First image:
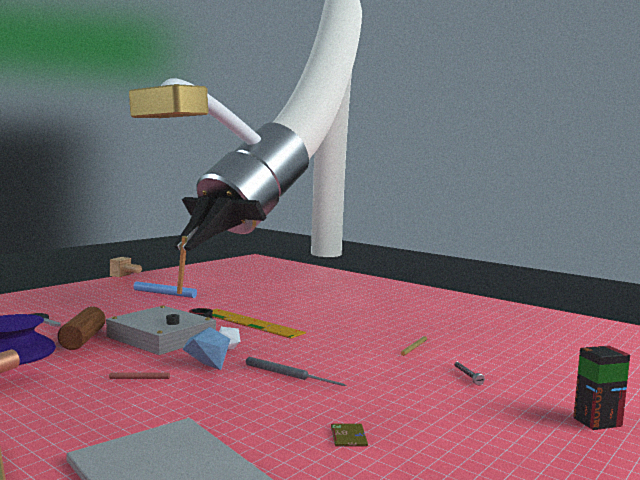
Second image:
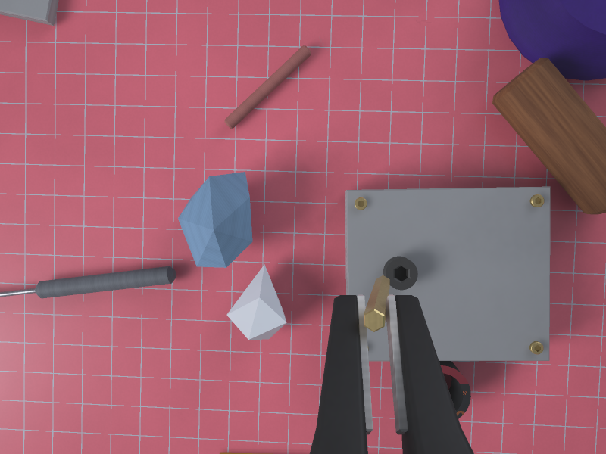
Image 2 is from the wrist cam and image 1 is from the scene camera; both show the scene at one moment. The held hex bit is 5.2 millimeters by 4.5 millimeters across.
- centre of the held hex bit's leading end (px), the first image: [179, 293]
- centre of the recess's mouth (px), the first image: [172, 315]
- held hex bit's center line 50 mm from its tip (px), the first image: [184, 241]
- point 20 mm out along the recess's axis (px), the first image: [172, 295]
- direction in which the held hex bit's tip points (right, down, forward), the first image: [-0.14, 0.96, 0.24]
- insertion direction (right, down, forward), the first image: [-0.03, 0.99, 0.15]
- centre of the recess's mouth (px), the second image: [401, 274]
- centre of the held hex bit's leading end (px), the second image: [382, 282]
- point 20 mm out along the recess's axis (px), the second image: [410, 282]
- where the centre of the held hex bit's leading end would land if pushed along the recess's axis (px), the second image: [375, 273]
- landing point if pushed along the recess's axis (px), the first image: [179, 317]
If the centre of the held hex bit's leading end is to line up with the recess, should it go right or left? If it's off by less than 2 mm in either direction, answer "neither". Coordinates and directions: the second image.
right
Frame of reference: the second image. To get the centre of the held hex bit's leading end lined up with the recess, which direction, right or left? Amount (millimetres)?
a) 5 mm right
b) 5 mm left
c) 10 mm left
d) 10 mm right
d
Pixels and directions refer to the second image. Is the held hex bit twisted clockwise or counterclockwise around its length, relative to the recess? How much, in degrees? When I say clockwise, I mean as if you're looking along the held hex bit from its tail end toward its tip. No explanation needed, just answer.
clockwise, 1°
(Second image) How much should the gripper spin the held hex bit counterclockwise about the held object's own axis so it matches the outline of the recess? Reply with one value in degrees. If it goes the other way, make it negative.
+1
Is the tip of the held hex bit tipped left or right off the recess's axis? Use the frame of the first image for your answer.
left
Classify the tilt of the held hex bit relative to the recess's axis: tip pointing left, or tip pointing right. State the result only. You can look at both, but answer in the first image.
left
